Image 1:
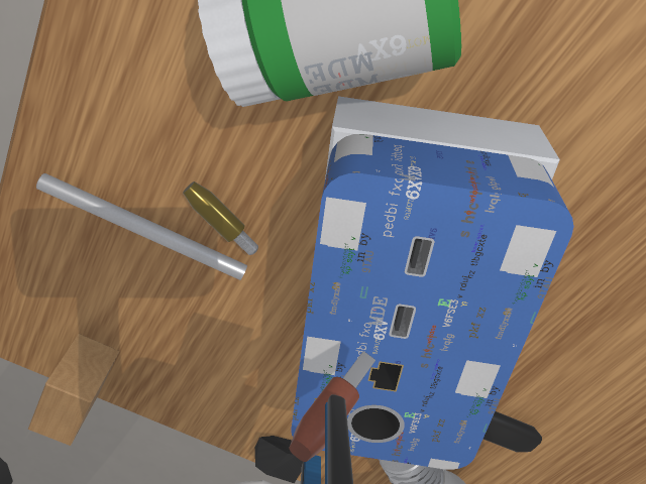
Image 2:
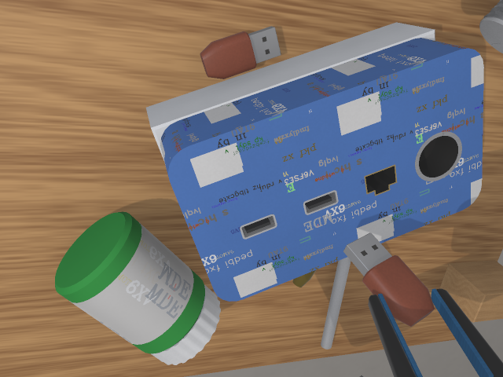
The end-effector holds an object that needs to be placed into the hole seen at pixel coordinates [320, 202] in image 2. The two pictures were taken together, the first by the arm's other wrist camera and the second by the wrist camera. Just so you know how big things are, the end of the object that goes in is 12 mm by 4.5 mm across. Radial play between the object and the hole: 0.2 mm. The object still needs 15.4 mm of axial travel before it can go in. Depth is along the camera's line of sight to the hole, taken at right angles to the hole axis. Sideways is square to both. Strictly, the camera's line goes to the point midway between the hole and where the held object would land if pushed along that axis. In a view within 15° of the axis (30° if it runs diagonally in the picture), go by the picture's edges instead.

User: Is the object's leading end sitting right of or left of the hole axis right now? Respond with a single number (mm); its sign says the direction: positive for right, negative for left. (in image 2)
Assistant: 0.3
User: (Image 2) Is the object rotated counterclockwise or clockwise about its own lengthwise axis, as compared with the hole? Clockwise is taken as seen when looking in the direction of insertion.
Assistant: Clockwise
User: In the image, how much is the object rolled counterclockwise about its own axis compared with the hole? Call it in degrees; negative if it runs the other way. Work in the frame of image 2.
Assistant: -13
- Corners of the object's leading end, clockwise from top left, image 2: (346, 244), (371, 231), (366, 238), (342, 251)
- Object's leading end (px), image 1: (363, 363)
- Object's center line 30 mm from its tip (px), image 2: (416, 310)
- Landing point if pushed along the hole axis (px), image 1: (365, 328)
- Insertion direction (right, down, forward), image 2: [-0.27, -0.43, 0.86]
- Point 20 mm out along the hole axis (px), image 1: (404, 368)
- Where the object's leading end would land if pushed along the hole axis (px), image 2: (338, 220)
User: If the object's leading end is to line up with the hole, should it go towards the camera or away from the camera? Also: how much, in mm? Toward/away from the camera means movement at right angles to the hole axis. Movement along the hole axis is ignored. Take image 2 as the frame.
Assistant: Towards, 12.2 mm
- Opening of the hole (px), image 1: (402, 321)
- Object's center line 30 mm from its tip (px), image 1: (306, 442)
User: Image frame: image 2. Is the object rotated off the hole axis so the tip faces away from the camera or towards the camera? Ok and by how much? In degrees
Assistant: Towards, 30 deg
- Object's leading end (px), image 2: (356, 241)
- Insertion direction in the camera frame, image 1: [0.09, -0.55, 0.83]
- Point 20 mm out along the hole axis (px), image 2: (345, 229)
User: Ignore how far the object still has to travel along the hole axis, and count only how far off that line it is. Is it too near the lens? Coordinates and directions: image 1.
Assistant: No
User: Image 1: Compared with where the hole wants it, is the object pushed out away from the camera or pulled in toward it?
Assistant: Pushed out
